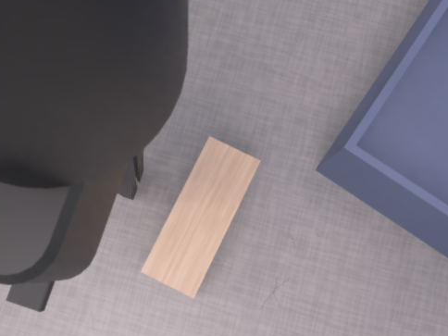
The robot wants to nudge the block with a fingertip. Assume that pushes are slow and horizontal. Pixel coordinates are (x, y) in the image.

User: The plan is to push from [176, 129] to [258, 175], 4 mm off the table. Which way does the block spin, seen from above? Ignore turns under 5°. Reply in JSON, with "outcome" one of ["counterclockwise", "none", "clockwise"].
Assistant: {"outcome": "clockwise"}
